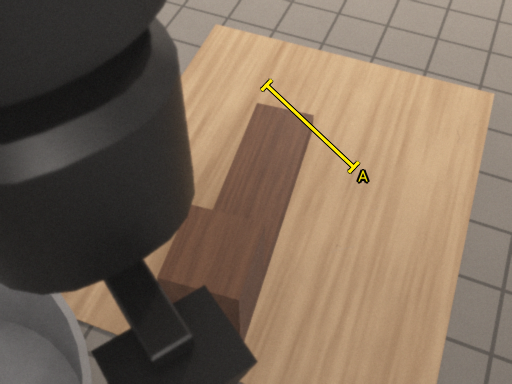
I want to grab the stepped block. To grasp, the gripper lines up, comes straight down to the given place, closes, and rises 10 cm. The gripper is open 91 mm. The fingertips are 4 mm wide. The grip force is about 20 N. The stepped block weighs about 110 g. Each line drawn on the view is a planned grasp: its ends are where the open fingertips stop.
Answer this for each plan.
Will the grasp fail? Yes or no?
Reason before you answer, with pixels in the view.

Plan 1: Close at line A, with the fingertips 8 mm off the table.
Open fingertips: [266, 85] and [353, 167]
Way in: clear.
The fingers overlap it by 10 mm from their tips.
They only catch its edge, so the first finger pushes it aside.
Answer: Yes
